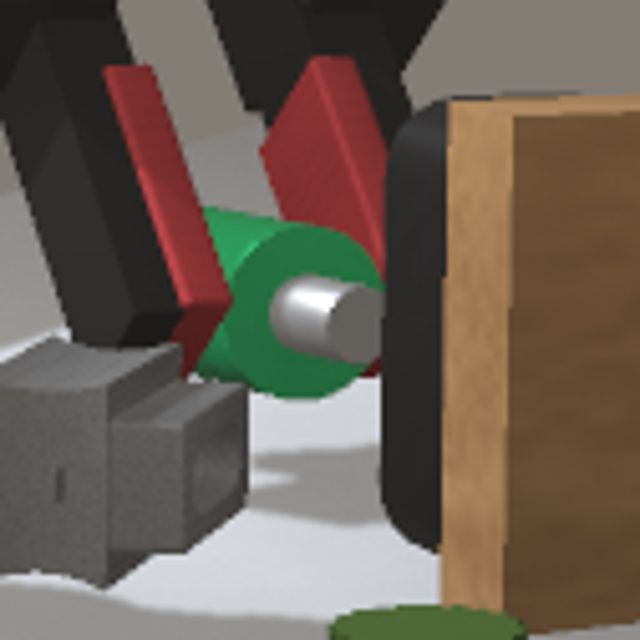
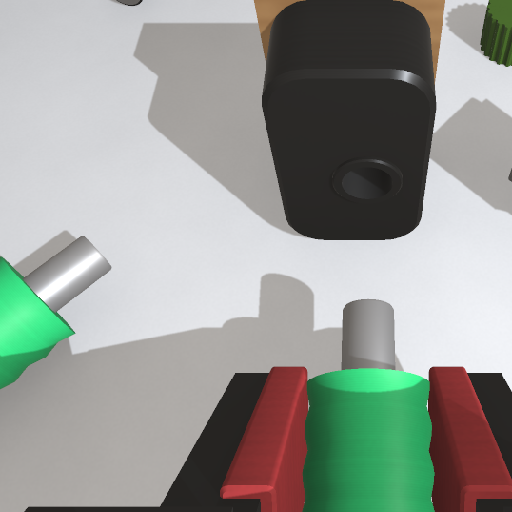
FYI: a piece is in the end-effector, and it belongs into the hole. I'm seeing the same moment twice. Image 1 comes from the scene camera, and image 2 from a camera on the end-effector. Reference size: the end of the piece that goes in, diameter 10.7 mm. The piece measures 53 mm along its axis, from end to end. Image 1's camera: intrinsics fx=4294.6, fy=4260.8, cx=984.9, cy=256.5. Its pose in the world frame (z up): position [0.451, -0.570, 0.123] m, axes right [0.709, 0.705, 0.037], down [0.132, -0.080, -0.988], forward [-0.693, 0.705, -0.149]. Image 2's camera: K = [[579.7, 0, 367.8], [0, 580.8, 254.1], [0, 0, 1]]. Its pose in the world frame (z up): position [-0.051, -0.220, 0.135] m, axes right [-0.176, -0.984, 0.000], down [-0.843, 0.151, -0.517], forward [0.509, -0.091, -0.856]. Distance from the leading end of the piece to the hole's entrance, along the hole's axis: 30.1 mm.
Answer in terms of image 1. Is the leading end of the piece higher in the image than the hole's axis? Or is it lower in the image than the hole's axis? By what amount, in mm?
Lower, 3.2 mm

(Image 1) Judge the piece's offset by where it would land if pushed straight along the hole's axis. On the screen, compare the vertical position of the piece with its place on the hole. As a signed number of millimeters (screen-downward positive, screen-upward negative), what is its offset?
+3.2 mm

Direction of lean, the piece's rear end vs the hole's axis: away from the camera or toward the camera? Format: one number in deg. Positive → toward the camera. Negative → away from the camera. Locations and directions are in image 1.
-1.1

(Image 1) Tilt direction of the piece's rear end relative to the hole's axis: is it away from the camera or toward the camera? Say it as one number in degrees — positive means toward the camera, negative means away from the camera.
-1.1

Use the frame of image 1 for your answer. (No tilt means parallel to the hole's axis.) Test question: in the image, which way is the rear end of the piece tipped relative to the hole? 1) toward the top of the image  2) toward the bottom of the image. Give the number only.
2

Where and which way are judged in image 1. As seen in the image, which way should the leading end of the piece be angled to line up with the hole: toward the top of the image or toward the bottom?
bottom
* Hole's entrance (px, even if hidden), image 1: (471, 336)
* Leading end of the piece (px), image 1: (360, 325)
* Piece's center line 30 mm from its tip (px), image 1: (261, 303)
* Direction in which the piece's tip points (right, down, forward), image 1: [0.57, 0.09, -0.81]
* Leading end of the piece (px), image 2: (368, 308)
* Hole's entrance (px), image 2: (367, 183)
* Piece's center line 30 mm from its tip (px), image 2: (368, 460)
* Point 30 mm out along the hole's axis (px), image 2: (367, 301)
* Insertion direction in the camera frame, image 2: [0.00, -0.86, 0.52]
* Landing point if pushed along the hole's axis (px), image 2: (368, 192)
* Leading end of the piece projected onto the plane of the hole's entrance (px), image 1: (469, 362)
